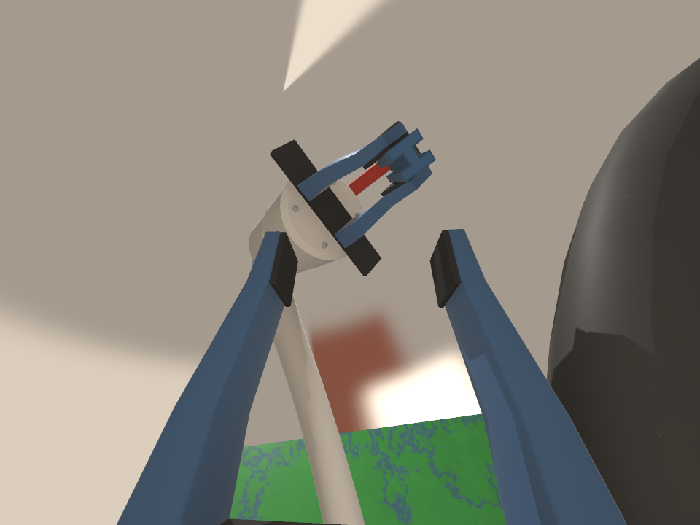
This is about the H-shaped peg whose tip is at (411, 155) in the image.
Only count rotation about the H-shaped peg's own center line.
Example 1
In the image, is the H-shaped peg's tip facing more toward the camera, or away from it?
toward
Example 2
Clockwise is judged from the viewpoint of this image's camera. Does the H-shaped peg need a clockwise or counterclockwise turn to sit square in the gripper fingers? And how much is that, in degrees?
0°
